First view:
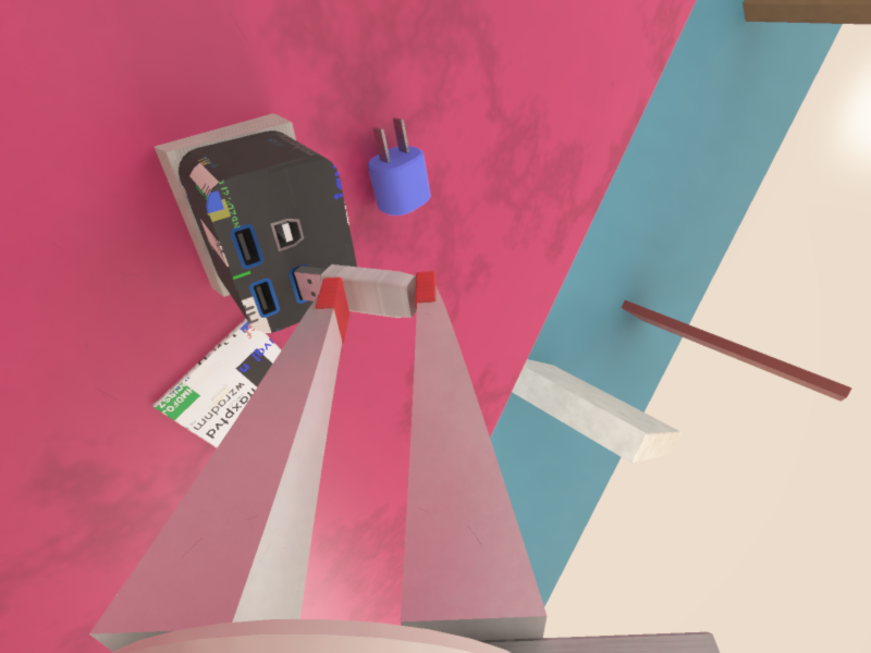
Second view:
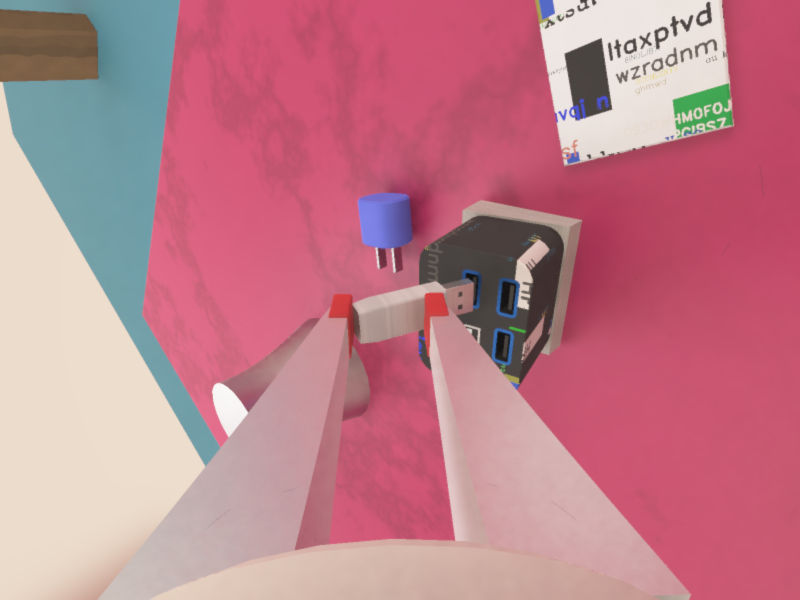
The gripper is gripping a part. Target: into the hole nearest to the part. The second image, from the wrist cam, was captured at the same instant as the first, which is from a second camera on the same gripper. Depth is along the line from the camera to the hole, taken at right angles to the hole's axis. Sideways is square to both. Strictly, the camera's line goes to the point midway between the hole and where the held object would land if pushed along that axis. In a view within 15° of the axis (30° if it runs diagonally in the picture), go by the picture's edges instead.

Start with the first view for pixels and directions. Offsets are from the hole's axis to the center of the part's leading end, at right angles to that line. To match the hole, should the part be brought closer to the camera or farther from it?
Farther
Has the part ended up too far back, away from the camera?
No
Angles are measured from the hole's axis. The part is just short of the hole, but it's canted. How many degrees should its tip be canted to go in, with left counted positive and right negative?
-32°
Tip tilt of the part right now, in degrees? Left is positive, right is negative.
+32°
